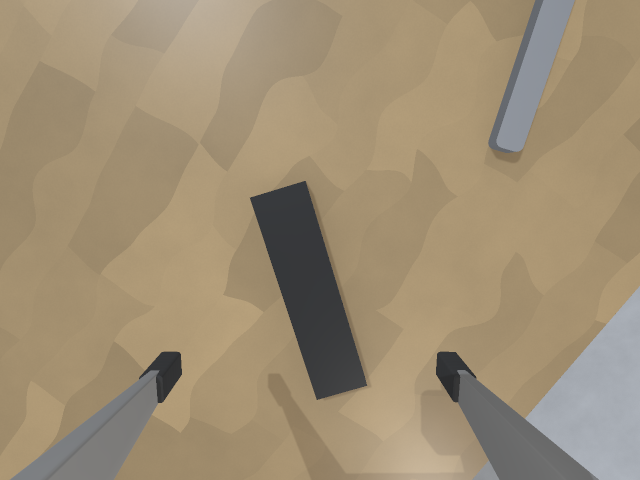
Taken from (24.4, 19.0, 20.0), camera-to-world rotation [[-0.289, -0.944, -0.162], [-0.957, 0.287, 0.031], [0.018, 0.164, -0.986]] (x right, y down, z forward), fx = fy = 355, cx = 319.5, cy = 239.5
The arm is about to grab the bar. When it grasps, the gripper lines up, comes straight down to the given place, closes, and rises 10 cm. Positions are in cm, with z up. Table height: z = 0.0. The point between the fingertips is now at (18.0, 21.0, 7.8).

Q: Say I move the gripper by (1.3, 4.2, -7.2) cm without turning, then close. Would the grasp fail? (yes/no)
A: yes

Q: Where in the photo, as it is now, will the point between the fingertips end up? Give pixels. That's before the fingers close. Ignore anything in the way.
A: (234, 299)
